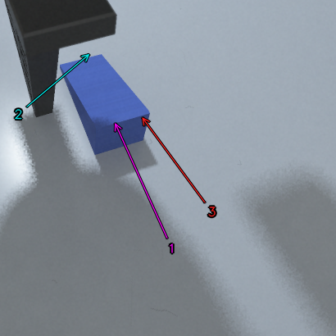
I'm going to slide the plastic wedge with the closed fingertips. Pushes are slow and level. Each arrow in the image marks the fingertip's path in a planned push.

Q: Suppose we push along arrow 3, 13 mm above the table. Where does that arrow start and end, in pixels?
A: From (204, 202) to (142, 118)

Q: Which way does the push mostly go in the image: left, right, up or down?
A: up

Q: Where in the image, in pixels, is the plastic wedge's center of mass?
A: (103, 103)

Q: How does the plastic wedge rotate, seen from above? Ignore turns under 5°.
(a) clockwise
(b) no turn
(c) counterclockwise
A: c
